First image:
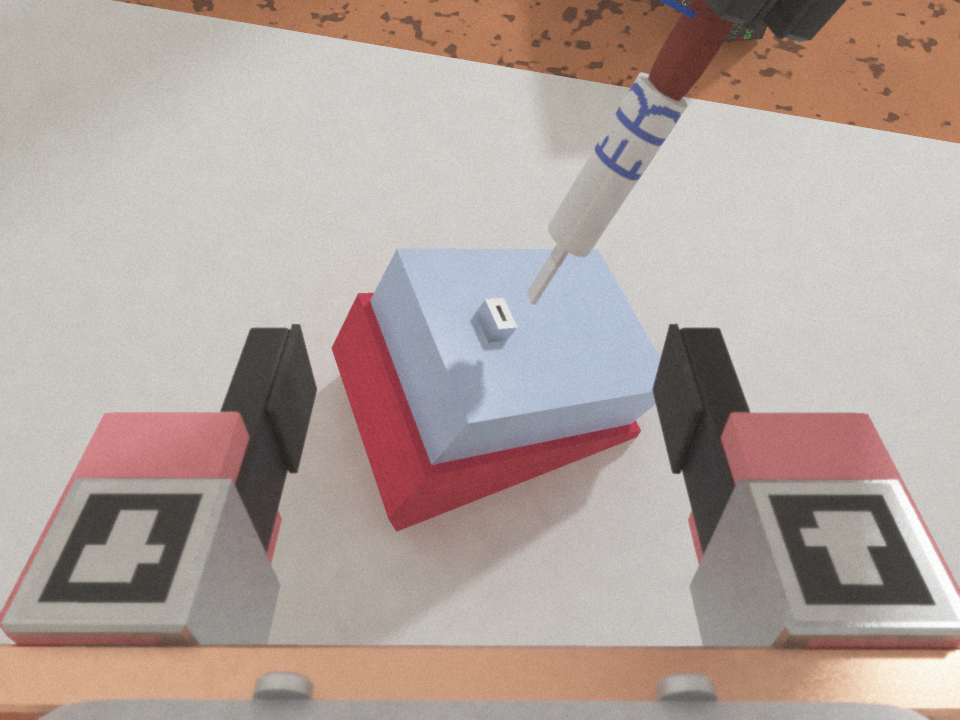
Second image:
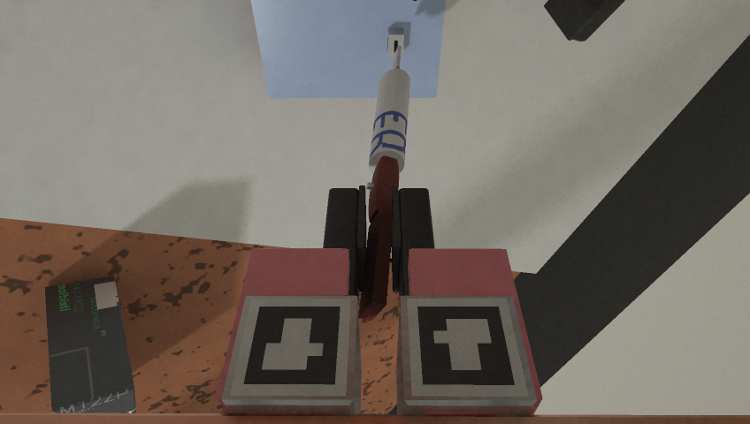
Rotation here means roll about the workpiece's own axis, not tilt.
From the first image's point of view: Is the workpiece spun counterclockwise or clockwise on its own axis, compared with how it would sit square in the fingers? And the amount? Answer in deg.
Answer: clockwise, 19°
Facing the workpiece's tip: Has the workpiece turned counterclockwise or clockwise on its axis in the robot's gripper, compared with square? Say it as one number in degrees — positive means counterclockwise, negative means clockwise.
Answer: 19
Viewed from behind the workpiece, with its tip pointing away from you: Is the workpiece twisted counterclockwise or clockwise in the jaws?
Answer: clockwise
